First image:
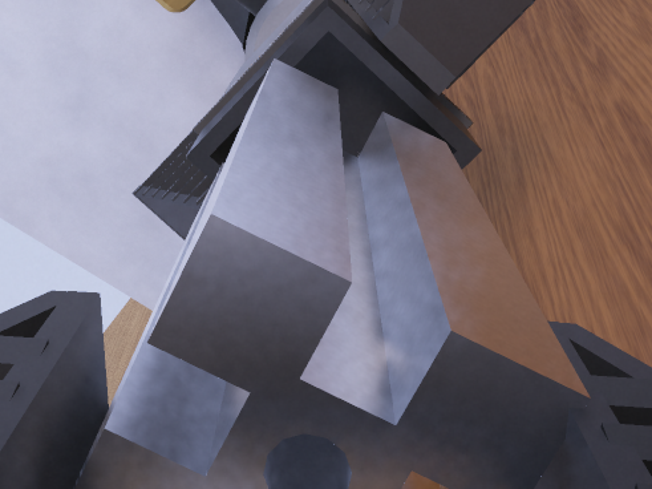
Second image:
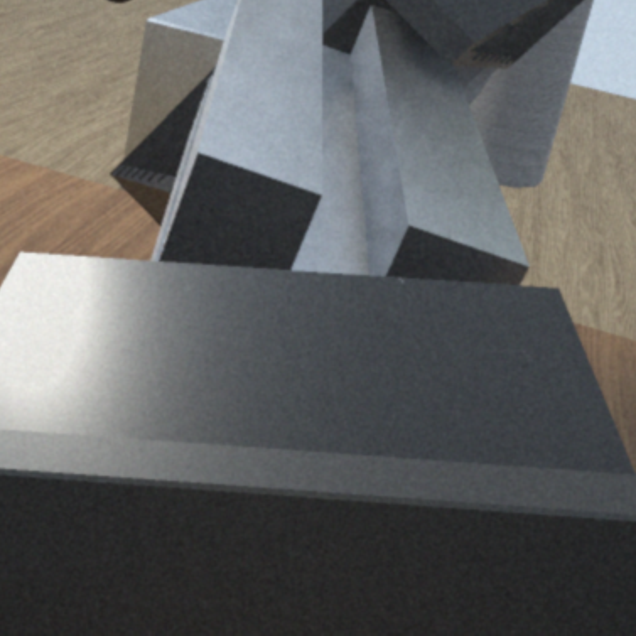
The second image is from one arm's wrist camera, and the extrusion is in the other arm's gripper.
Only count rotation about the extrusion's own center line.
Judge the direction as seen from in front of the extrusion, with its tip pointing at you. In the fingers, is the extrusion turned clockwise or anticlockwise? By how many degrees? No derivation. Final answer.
24° anticlockwise
